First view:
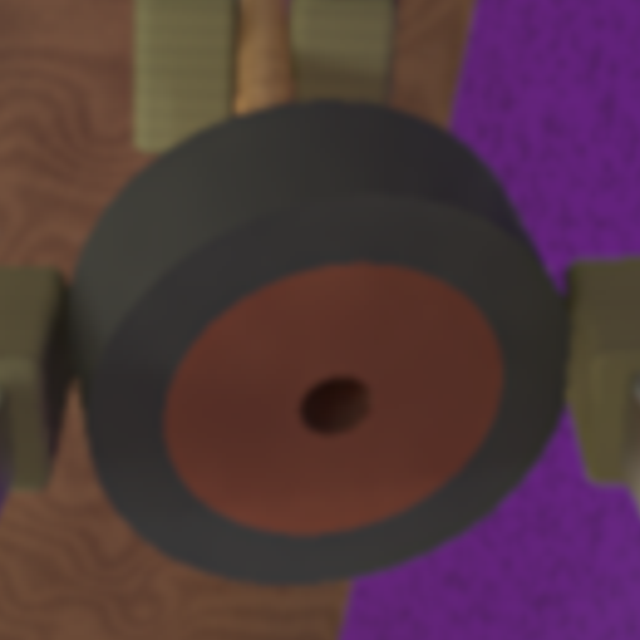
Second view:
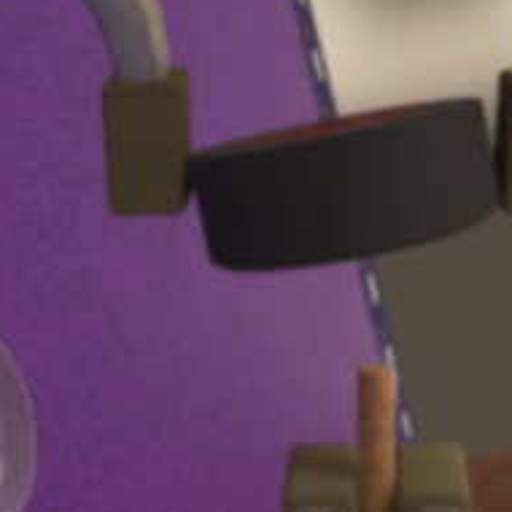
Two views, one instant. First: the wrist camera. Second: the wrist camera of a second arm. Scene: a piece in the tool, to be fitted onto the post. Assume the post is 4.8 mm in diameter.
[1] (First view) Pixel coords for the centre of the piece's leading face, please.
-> x=297, y=295
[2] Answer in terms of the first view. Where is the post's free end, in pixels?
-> x=264, y=154
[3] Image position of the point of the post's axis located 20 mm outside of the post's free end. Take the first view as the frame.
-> x=265, y=300
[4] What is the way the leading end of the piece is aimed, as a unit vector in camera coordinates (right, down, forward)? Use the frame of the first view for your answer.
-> [-0.21, -0.56, 0.80]
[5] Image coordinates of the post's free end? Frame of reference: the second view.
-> x=376, y=367
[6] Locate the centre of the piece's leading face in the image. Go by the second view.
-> x=354, y=233
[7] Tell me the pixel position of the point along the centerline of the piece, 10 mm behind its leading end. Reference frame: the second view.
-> x=339, y=153
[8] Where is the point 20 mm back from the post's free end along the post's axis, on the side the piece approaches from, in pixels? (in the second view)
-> x=376, y=206
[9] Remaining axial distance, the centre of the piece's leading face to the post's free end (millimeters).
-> 16.4 mm
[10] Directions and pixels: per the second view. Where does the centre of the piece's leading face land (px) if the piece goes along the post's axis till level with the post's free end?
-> x=355, y=362
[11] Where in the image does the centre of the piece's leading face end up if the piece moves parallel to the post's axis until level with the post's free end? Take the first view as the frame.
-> x=294, y=177
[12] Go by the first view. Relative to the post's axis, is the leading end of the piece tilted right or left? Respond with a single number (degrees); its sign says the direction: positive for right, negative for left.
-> -11
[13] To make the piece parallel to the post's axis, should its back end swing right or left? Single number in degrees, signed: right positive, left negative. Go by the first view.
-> -11
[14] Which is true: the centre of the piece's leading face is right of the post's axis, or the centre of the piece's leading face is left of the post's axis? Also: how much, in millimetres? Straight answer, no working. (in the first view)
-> Right, 2.5 mm
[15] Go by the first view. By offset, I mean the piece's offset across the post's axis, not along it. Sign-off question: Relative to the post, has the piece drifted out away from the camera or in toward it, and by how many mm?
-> Out away from the camera, 2.4 mm
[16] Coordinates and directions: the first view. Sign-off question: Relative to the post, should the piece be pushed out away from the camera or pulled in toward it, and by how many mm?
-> In toward the camera, 2.4 mm
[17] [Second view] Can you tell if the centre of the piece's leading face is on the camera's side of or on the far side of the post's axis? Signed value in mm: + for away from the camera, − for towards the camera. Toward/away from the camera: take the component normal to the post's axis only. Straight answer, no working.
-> +2.3
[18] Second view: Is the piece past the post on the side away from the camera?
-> Yes
